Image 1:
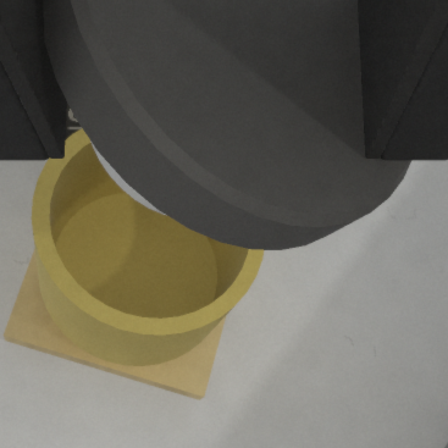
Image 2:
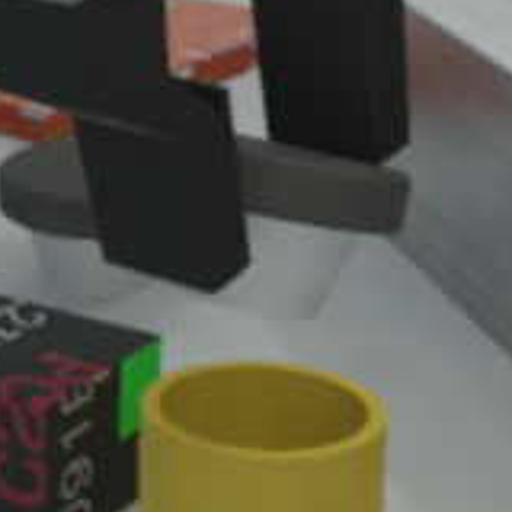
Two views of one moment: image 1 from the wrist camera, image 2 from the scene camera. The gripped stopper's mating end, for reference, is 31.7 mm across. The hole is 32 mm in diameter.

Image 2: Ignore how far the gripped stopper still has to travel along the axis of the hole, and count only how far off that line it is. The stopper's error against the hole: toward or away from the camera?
Away

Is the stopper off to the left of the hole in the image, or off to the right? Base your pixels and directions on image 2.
It's off to the left.

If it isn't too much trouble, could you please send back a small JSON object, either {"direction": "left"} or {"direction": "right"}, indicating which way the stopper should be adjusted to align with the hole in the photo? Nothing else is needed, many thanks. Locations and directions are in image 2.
{"direction": "right"}

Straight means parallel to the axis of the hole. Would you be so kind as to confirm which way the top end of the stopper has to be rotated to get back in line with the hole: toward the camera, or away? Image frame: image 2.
Toward

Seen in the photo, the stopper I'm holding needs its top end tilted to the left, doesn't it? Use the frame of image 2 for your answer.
Yes

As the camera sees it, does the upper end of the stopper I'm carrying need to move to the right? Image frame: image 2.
No

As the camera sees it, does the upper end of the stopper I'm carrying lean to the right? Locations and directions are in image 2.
Yes
